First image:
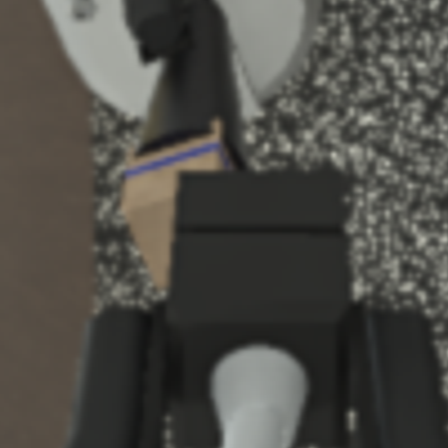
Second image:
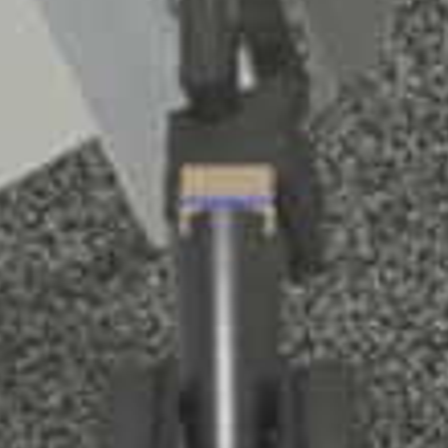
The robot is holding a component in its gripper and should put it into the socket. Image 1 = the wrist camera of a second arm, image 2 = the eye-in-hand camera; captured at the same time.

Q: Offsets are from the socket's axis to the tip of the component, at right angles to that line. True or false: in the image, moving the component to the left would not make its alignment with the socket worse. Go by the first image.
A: False

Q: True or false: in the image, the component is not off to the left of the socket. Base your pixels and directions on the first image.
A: False
